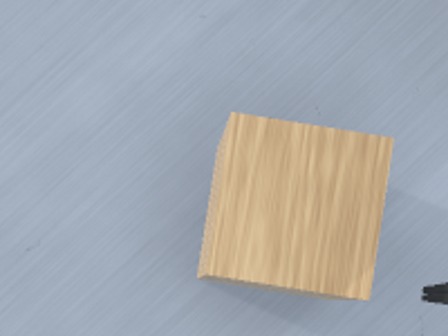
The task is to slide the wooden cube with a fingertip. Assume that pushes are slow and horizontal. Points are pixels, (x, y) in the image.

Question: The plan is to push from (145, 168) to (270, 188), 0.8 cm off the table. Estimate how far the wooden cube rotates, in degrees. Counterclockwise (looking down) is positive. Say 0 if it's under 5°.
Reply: -19

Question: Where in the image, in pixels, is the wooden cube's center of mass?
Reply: (284, 215)

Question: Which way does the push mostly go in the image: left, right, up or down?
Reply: right
